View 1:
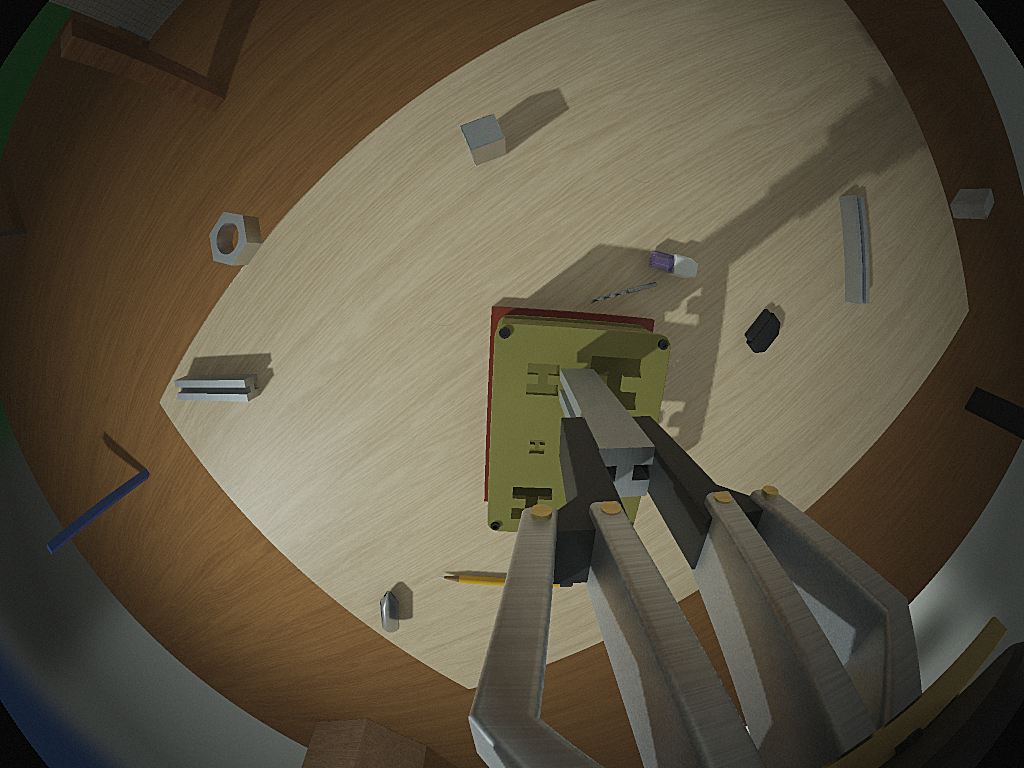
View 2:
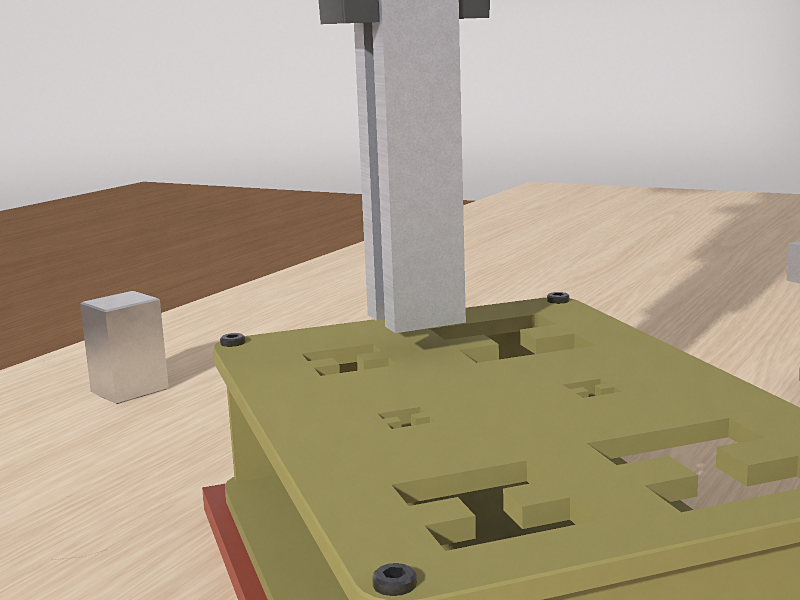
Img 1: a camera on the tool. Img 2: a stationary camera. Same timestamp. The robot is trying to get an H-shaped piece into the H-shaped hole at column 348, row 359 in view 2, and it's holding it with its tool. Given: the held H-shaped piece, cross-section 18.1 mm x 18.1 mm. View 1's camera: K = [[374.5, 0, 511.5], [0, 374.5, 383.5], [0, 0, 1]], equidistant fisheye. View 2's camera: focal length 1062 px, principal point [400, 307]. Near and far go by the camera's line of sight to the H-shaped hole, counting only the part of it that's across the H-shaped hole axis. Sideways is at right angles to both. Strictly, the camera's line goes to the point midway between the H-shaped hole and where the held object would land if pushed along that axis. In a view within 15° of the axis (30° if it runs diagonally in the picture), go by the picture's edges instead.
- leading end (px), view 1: [576, 384]
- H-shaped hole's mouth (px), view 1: [543, 379]
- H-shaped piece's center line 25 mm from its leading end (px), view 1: [584, 399]
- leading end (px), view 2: [415, 318]
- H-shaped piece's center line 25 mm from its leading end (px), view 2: [412, 216]
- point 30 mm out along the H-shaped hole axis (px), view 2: [341, 235]
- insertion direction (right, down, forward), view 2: [0.04, 0.96, 0.26]
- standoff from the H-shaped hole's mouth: 8 mm
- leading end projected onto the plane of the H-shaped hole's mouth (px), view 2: [416, 349]
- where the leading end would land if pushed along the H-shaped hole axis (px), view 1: [573, 380]
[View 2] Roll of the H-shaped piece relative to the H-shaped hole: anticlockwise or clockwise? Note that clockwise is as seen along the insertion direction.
anticlockwise
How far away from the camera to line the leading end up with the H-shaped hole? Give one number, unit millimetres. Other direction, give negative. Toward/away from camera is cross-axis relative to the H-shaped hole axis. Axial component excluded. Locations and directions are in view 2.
-6
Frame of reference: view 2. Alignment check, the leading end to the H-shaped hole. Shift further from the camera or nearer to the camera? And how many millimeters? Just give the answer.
6 mm nearer
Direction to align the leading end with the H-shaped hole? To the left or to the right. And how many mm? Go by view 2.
17 mm left
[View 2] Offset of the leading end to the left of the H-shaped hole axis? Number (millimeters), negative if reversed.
-17
